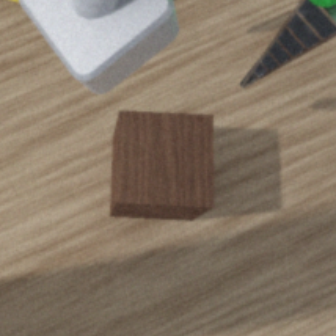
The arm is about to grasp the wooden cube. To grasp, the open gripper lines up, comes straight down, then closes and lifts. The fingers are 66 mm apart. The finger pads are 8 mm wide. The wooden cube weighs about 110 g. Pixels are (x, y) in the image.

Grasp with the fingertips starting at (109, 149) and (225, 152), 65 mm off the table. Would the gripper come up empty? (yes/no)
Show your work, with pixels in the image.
Way in: clear.
Between the pads: nothing. They close 8 mm short of it.
Answer: yes
